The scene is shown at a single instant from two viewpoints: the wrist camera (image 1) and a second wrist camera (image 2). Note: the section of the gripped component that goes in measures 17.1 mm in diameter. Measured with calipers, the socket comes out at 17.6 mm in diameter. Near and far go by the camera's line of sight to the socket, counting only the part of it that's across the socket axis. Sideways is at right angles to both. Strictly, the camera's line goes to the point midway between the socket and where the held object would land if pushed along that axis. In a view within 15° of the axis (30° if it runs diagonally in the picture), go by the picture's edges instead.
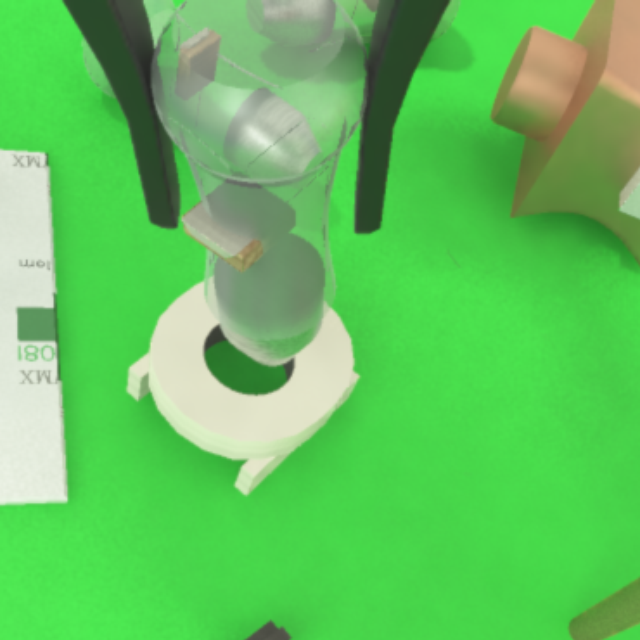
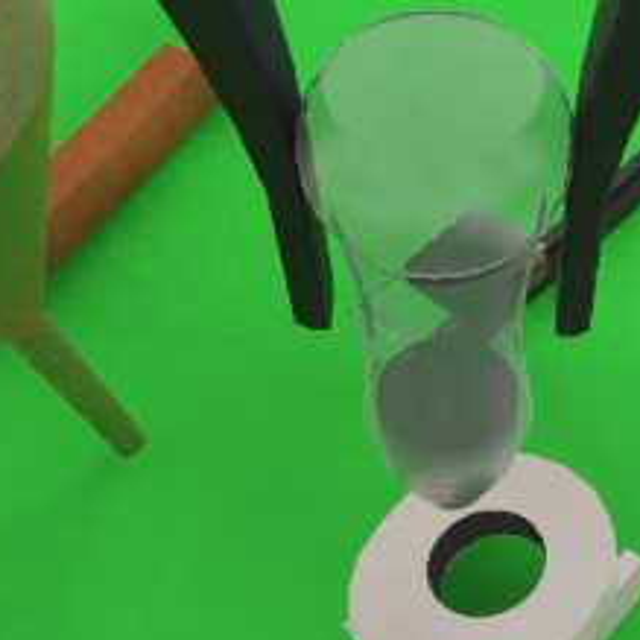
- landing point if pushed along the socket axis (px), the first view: (258, 382)
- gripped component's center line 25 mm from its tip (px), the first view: (267, 240)
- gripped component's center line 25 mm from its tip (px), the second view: (445, 350)
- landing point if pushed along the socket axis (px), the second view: (473, 529)
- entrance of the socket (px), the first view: (249, 355)
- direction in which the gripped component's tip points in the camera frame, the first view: [0.00, 0.40, 0.92]
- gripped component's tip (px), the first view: (272, 343)
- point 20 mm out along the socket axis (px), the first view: (271, 285)
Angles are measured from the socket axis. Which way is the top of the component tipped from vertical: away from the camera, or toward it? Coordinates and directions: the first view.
toward
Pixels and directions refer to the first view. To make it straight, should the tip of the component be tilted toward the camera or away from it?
The tip should be tilted 4° toward the camera.
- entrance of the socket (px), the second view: (485, 562)
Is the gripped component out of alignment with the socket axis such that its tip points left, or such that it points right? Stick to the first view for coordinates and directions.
right
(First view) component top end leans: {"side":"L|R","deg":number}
{"side":"L","deg":13}
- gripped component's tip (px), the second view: (451, 482)
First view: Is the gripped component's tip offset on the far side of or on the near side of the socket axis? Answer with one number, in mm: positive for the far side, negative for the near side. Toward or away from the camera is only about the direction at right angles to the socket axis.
-5.1
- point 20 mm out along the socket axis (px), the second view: (448, 483)
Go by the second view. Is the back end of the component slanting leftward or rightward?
It slants rightward.
